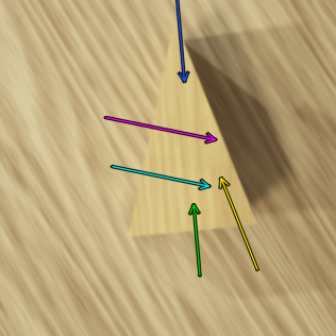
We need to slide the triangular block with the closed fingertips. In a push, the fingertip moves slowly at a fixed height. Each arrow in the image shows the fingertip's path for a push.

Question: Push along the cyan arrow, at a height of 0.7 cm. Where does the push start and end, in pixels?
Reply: From [112, 166] to [208, 186]

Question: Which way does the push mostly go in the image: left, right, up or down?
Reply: right

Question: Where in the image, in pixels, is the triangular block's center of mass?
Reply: [189, 156]

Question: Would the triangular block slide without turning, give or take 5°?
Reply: No.
